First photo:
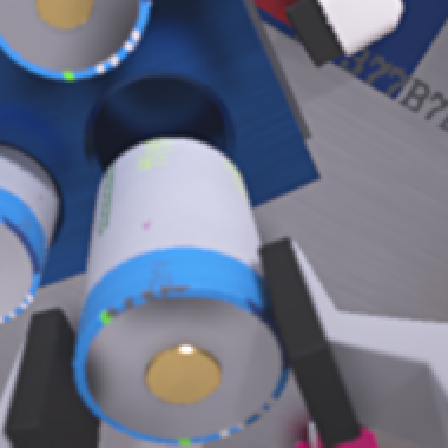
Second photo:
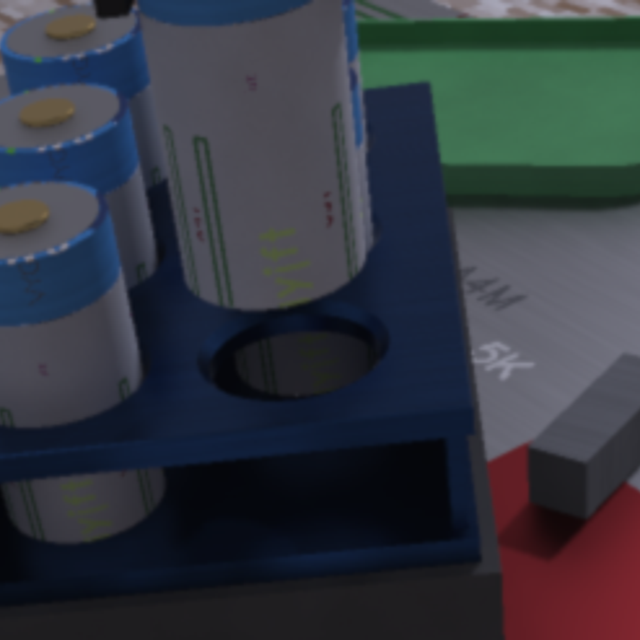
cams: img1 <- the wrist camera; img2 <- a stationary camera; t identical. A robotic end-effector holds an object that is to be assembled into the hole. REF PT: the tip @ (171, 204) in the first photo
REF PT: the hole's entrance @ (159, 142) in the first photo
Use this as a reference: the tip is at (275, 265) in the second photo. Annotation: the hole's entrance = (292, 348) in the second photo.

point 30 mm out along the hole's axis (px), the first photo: (161, 194)
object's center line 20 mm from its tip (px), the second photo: (260, 158)
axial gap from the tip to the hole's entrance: 21.3 mm
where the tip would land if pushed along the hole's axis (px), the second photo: (289, 368)
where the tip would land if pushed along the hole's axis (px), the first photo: (169, 167)

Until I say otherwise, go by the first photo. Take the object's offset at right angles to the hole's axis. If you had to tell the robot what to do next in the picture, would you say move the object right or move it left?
I'd say move it left.

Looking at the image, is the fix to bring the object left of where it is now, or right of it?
The fix is to bring it left.

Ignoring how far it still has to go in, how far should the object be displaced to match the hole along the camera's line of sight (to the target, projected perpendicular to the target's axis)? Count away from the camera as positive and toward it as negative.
-7.1 mm

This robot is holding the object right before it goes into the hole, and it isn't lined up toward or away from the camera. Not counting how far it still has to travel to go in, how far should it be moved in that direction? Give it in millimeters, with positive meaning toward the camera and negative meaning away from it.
+7.1 mm

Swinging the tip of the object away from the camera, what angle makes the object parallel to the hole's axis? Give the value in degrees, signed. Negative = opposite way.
0.0

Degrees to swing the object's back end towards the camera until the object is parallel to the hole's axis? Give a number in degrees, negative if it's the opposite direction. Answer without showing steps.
0.0
